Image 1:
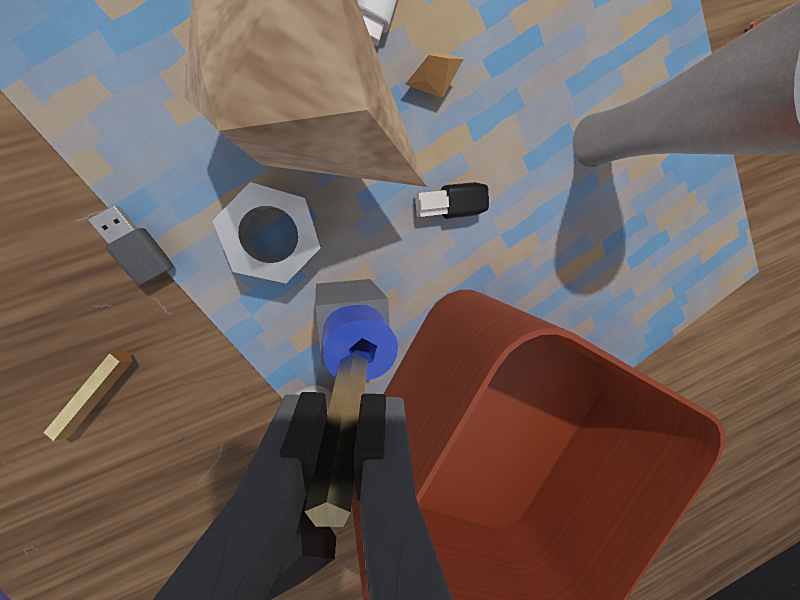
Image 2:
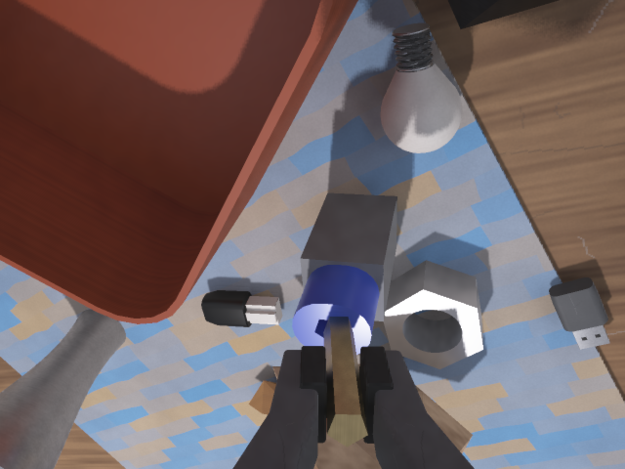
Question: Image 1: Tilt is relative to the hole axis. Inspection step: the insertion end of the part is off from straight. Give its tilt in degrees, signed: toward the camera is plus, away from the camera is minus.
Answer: 12°

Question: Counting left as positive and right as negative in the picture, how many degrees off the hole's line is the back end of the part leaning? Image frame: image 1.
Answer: 16°

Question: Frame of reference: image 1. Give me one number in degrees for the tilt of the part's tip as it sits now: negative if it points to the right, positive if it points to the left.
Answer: -16°

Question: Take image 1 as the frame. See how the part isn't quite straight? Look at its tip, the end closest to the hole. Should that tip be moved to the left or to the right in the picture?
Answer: Left

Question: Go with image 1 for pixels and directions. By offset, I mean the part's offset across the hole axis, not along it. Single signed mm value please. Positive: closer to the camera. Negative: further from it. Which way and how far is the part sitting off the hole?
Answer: -2

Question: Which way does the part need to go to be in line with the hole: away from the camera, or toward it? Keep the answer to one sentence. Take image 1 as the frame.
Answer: It needs to go toward the camera.

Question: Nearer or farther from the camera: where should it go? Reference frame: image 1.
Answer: nearer

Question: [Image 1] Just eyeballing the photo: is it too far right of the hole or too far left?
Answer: It's too far left.

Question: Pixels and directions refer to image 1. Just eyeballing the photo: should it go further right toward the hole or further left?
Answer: It should go further right.
